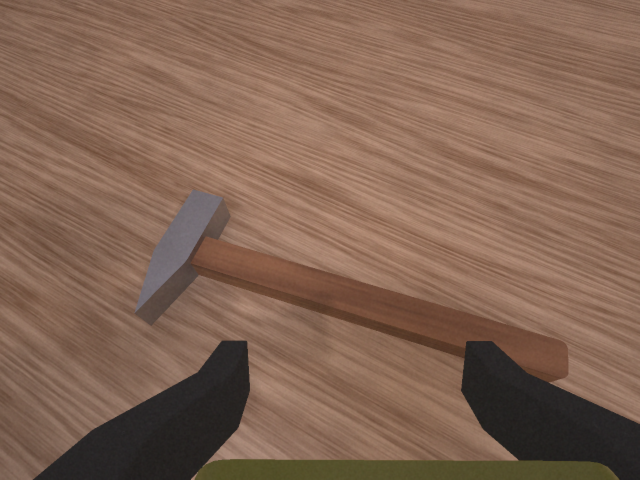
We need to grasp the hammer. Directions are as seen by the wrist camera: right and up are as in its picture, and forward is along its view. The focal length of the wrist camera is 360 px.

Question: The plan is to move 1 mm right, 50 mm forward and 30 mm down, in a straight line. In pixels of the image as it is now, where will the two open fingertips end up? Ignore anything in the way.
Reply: [271, 393] and [421, 393]

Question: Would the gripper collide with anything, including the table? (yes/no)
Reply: no
